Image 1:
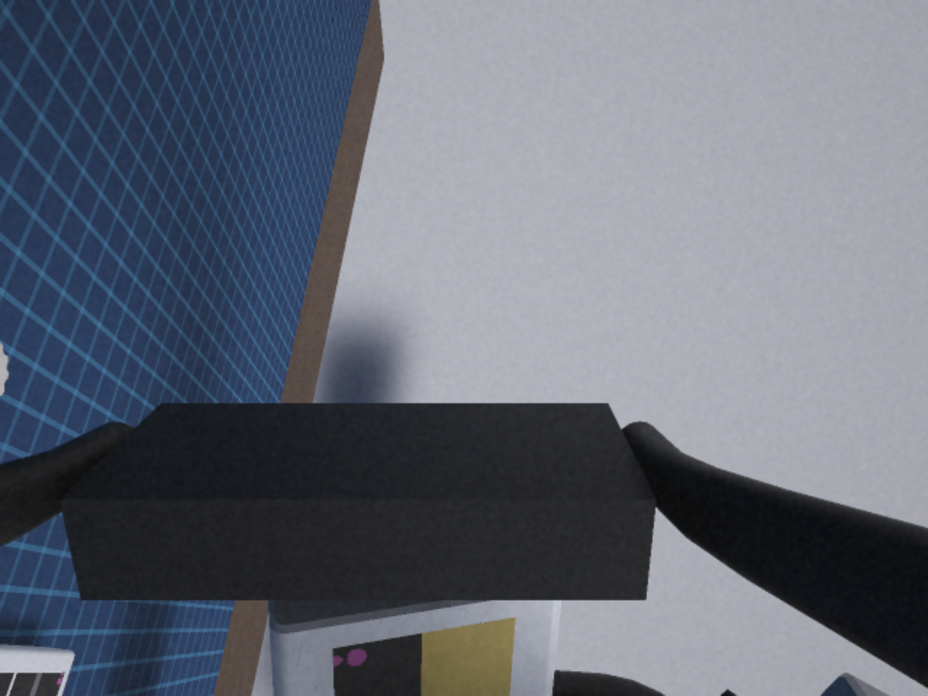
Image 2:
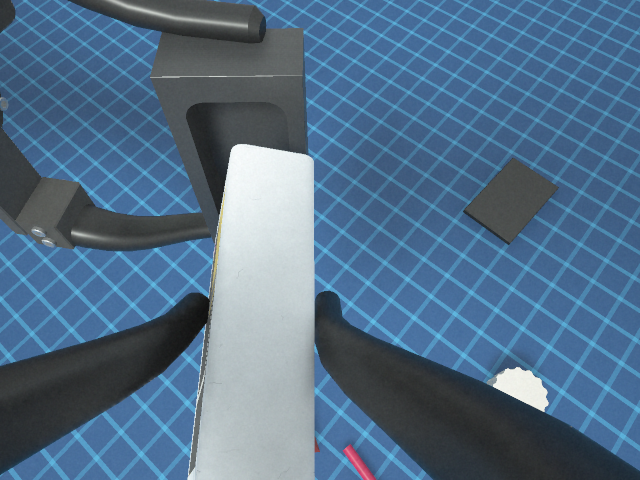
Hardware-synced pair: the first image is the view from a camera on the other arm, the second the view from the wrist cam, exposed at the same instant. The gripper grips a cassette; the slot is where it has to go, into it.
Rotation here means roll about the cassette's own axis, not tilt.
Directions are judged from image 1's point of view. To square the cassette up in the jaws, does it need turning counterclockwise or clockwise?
Clockwise
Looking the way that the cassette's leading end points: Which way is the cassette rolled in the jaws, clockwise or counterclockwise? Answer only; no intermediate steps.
Clockwise
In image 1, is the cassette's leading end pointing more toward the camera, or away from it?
Toward
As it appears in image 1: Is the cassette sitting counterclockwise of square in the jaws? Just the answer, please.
Yes
